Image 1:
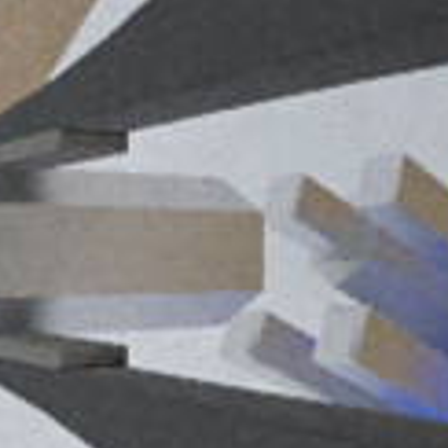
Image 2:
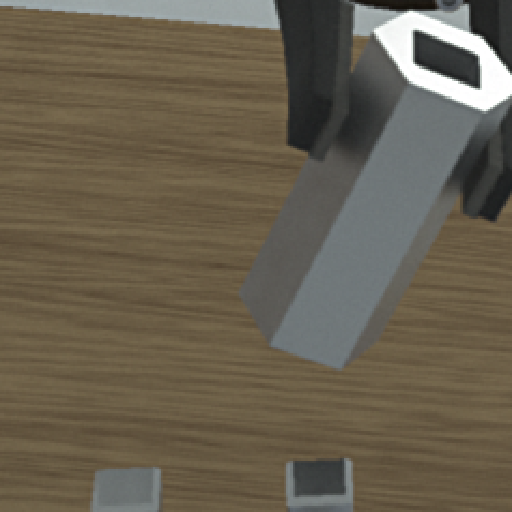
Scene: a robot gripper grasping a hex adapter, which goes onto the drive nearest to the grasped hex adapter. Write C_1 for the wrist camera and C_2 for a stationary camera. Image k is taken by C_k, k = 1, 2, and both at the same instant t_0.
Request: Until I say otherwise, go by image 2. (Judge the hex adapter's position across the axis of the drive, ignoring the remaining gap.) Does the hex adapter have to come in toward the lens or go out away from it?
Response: in
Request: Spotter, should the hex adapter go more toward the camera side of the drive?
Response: Yes
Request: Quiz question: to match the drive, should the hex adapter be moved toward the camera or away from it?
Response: Toward it
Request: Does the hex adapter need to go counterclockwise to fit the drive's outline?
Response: Yes
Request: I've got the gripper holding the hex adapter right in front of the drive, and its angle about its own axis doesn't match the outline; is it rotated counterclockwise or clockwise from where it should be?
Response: It's rotated 3.7° clockwise from where it should be.
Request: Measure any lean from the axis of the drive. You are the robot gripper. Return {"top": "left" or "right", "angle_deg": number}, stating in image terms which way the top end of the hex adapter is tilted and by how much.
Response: {"top": "right", "angle_deg": 24.2}
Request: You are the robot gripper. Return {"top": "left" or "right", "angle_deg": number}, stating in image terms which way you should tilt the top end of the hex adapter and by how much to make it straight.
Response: {"top": "left", "angle_deg": 24.2}
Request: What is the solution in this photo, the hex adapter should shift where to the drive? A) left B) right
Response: B
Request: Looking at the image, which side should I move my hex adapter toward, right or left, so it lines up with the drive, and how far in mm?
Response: Right, 1.0 mm
